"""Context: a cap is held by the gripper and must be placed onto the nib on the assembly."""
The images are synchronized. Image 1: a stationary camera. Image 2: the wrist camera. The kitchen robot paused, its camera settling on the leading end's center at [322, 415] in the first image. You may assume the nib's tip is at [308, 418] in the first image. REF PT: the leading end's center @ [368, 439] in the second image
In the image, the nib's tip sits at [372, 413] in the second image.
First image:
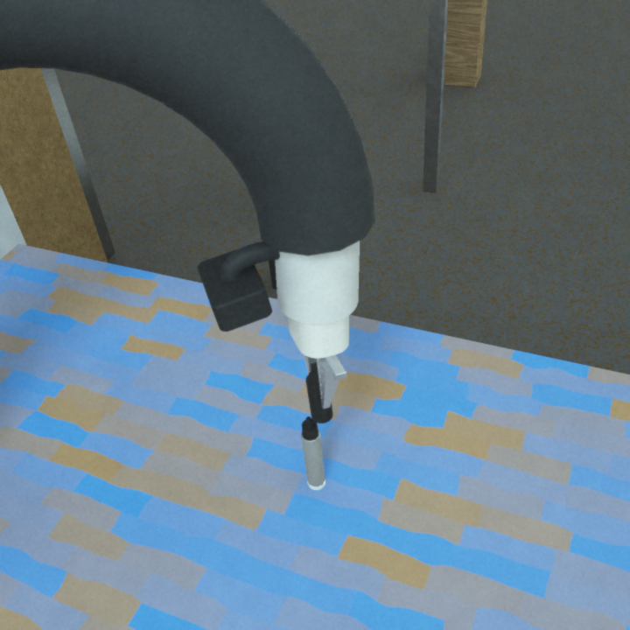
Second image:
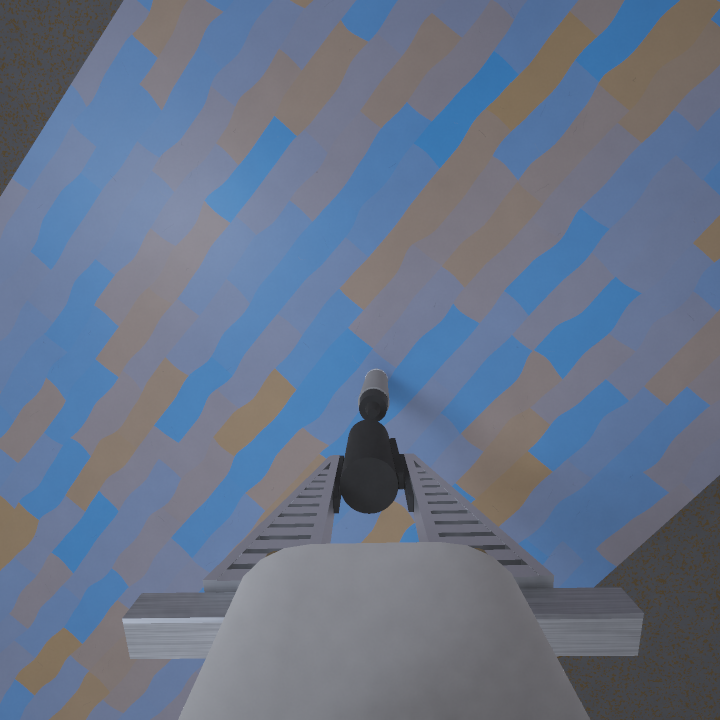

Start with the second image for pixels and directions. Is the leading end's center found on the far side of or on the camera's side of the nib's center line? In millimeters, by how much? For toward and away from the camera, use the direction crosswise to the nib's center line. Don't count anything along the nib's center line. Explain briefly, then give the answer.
The second image: leading end at [368, 439], nib at [372, 413]
The first image: leading end at [322, 415], nib at [308, 418]
Let g be the gap along the axis, d the offset away from the second image's camera, and s the offset to the right in the second image
s ≈ -0.3 mm
In the second image it looks 11.5 mm out along the axis: 0.27 g + 0.96 d = 11.5
In the first image it looks 1.1 mm out along the axis: 0.64 g + 0.08 d + 0.77 s = 1.1
Solving: g = 0.6 mm, d = 11.8 mm
Answer: 11.8 mm to the far side
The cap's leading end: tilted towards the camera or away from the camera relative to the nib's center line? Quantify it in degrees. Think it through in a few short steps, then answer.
Leading end at [368, 439]
30 mm back along its center line: [368, 467]
If it were straight, that would be at [364, 468]
The difference has a component of 1.5 px towards the camera
At about 2.7 px/mm, that's 1.5 / 2.7 = 0.6 mm
Its tail end leans asin(0.6 / 30) = 1° that way, so its leading end points away from the camera
Answer: 1° away
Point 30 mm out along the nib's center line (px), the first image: [305, 394]
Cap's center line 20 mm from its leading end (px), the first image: [319, 399]
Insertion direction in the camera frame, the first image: [0.07, 0.74, 0.67]
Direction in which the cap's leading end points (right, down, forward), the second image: [0.02, -0.09, 1.00]
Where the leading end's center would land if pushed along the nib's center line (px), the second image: [368, 438]
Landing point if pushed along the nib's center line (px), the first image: [322, 415]
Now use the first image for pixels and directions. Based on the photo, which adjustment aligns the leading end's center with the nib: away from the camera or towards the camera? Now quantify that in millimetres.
1.1 mm towards
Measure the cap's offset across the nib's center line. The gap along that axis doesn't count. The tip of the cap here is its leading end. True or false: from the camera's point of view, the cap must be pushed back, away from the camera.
False
